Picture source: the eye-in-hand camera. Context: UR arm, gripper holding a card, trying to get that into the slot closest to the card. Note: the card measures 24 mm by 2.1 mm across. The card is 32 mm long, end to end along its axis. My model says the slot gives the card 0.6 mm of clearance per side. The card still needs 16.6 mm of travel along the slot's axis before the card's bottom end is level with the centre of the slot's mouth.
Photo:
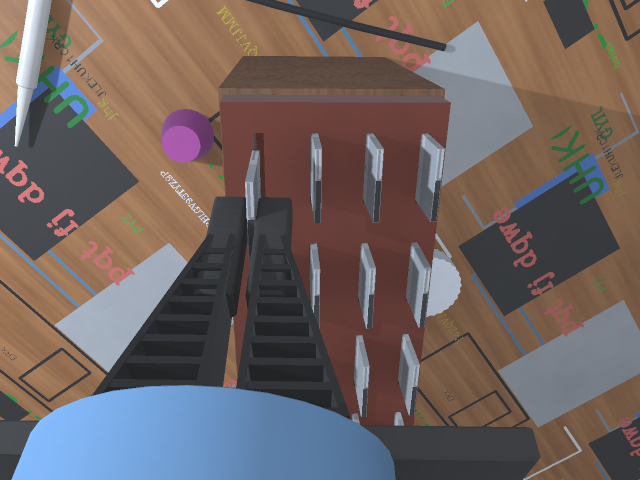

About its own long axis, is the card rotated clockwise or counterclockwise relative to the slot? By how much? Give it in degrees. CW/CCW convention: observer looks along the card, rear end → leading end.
0°
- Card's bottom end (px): (257, 186)
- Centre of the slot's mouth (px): (259, 169)
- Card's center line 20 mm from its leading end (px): (253, 210)
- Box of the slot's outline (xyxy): [253, 132, 265, 204]
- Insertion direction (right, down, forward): [-0.06, -0.41, 0.91]
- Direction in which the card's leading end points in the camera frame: [-0.06, -0.41, 0.91]
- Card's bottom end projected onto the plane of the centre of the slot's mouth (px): (259, 171)
